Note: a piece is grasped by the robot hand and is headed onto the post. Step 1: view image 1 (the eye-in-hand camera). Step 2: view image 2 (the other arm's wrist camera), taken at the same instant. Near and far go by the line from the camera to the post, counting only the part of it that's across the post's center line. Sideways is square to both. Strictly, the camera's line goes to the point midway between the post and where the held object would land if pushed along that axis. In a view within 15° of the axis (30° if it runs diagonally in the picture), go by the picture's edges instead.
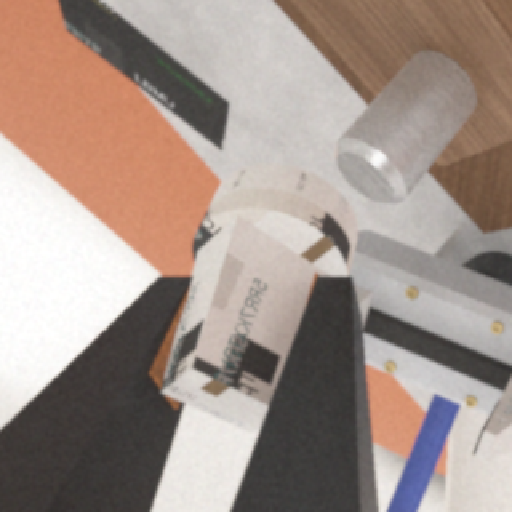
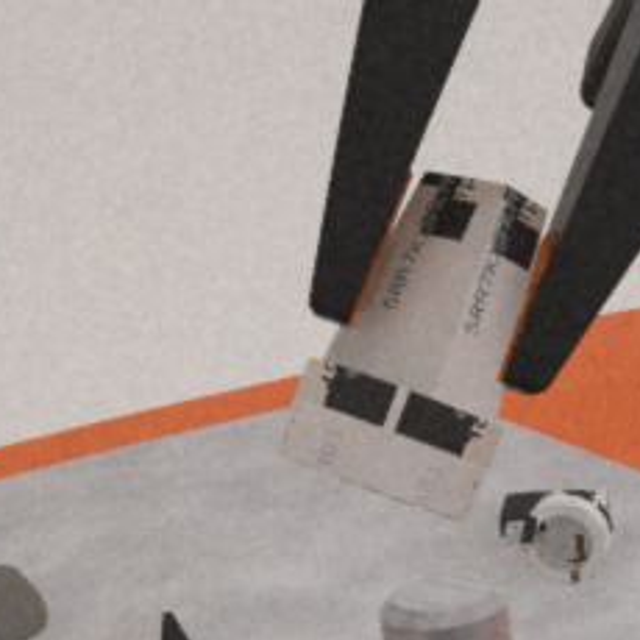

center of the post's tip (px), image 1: (365, 178)
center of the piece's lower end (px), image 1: (288, 220)
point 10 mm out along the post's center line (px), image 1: (337, 211)
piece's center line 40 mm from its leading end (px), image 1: (231, 381)
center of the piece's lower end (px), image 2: (371, 486)
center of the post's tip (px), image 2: (441, 591)
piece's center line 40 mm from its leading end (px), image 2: (475, 216)
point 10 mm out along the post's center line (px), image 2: (432, 524)
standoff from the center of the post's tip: 17 mm
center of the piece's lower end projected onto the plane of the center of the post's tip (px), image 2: (387, 598)
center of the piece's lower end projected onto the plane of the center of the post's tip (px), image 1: (335, 166)
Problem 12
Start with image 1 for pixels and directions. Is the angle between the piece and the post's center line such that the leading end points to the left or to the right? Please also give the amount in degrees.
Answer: left, 14°
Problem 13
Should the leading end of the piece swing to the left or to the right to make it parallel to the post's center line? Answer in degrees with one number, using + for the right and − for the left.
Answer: 14
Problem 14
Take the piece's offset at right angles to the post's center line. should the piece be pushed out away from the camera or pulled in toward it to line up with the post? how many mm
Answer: pulled in toward the camera, 5 mm
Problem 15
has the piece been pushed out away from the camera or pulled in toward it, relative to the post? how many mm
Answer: pushed out away from the camera, 5 mm
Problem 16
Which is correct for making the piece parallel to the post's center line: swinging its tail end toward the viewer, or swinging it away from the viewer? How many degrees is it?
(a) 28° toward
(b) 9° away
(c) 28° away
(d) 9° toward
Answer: c
